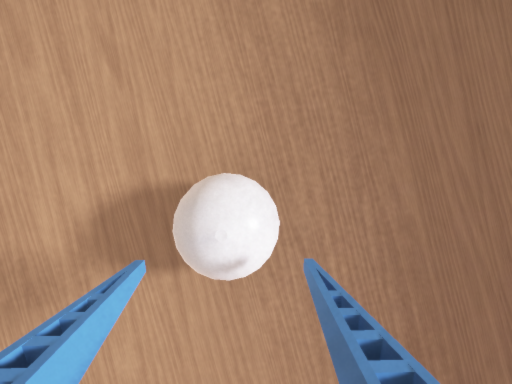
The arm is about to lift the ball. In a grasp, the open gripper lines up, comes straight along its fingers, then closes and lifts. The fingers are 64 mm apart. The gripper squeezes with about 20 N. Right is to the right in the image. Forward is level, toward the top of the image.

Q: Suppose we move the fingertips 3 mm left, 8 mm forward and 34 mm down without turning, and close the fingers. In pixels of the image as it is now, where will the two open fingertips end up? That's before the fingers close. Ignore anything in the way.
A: (167, 230) and (284, 229)

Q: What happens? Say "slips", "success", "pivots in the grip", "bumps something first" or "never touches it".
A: success
